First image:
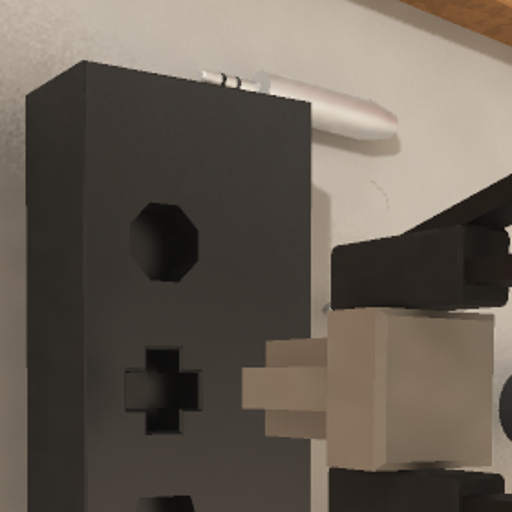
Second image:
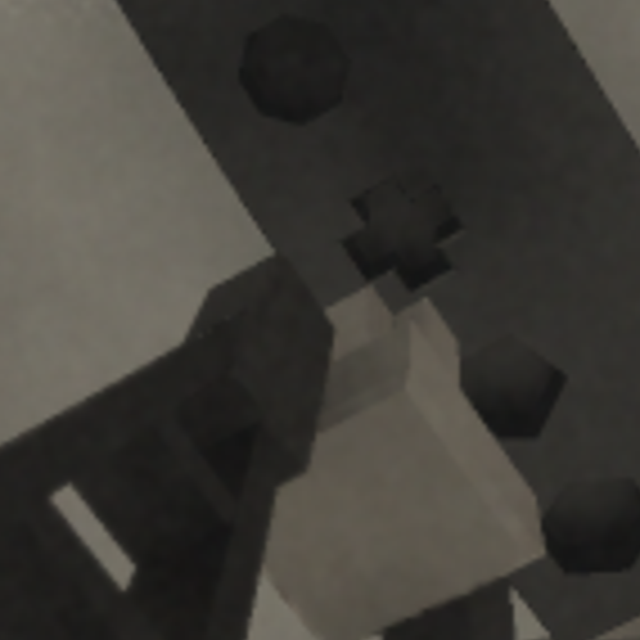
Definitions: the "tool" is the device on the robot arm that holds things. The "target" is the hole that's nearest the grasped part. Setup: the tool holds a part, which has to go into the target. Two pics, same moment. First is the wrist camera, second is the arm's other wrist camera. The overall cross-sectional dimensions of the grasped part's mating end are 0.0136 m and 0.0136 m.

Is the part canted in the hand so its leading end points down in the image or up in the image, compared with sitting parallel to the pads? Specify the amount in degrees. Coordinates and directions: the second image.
0.0°
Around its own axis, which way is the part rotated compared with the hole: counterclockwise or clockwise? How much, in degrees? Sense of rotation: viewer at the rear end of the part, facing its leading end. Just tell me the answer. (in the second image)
0.0°
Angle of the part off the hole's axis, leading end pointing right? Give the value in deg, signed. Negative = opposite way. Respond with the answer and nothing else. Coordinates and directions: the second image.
-0.4
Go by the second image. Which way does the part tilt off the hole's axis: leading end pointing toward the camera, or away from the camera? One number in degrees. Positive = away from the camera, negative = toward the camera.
-0.8
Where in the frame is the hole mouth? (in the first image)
(164, 390)
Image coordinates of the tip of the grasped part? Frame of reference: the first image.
(278, 388)
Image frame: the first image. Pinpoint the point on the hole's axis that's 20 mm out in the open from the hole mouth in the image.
(224, 389)
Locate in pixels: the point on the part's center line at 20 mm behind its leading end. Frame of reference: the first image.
(363, 389)
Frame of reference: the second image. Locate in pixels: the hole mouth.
(401, 238)
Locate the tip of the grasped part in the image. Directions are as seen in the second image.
(383, 348)
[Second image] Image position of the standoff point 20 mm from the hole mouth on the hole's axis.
(396, 289)
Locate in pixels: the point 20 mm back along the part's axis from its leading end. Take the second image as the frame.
(375, 439)
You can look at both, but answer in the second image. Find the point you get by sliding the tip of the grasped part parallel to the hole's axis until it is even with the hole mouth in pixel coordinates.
(395, 242)
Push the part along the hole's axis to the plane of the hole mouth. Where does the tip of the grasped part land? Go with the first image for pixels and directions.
(160, 390)
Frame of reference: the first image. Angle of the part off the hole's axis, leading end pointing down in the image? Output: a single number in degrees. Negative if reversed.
-0.8
